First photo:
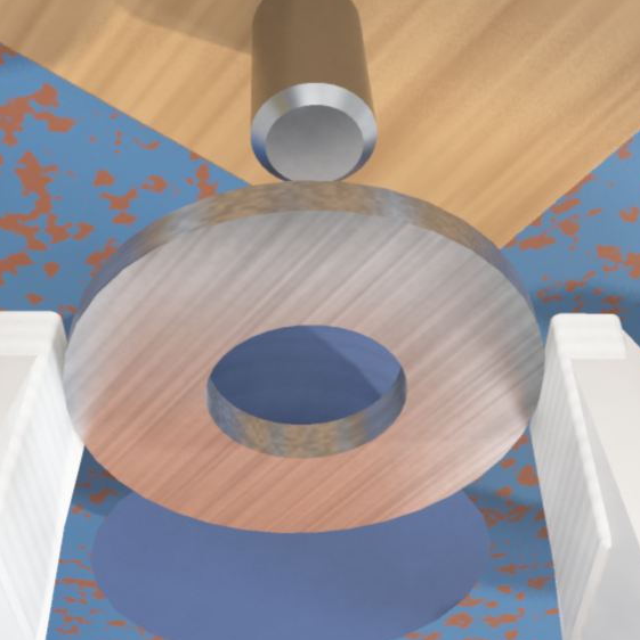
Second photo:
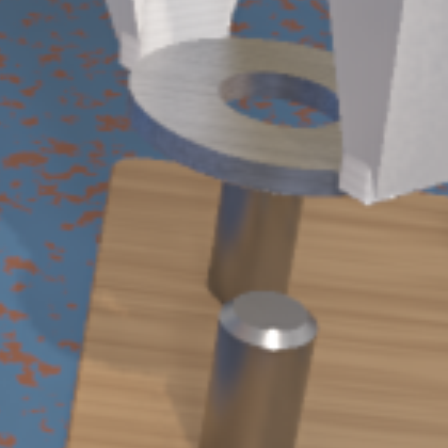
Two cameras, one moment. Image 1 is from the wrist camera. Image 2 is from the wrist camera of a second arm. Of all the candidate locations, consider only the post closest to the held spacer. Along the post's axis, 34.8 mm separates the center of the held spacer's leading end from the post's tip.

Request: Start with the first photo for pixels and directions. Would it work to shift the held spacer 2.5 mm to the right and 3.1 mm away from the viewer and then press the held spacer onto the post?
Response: No. That move goes the wrong way. Move the held spacer 2.5 mm to the right and 3.1 mm toward the viewer. Then guide it straight on.
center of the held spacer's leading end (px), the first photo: [305, 362]
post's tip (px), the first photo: [314, 145]
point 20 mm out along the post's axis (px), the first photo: [321, 246]
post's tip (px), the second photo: [270, 310]
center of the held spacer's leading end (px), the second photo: [277, 125]
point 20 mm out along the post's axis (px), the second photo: [288, 208]
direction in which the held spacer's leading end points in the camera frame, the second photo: [-0.14, 0.91, 0.39]
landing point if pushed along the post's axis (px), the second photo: [247, 308]
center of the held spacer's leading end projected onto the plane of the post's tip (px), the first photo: [296, 165]
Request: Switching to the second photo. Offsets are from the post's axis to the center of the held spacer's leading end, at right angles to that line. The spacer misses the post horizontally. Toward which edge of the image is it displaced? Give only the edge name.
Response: left
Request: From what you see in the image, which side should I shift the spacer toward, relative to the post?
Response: The right
